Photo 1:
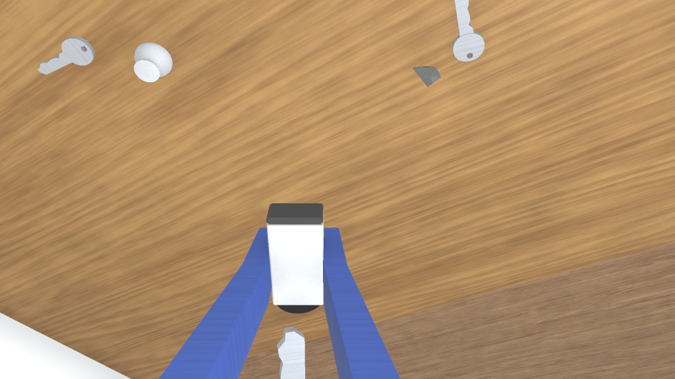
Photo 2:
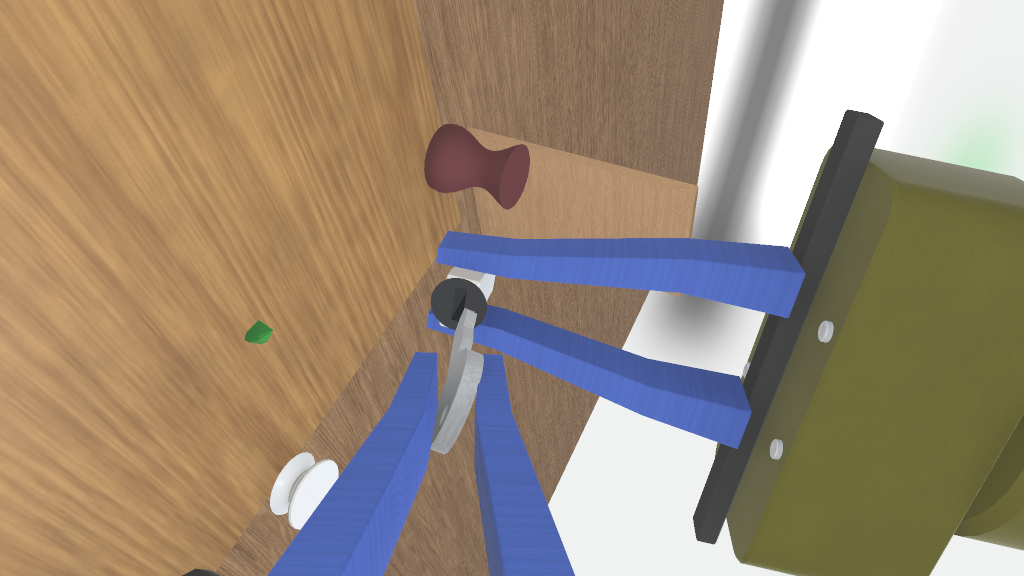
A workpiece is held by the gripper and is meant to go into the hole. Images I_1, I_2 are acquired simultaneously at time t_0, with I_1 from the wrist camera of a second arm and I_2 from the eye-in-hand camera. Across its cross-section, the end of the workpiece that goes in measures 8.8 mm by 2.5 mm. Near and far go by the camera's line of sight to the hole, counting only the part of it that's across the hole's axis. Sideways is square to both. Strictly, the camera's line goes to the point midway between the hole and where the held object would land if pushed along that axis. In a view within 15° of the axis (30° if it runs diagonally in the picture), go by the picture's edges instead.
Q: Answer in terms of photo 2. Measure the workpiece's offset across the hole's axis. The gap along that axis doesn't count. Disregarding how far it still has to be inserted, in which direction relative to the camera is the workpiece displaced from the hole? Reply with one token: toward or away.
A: toward

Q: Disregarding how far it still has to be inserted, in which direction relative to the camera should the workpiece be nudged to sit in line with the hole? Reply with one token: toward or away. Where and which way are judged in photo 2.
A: away

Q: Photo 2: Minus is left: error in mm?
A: 3.0 mm

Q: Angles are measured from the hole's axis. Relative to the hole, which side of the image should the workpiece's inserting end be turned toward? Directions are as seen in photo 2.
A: Right

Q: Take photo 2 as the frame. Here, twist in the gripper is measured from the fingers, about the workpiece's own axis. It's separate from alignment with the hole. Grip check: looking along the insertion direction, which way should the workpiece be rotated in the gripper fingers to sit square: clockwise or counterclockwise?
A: Counterclockwise

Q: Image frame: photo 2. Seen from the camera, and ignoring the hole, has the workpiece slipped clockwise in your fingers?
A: Yes

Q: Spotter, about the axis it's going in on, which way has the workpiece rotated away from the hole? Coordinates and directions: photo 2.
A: Clockwise

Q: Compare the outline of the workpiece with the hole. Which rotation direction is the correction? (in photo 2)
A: Counterclockwise

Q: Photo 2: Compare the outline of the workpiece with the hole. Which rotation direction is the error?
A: Clockwise
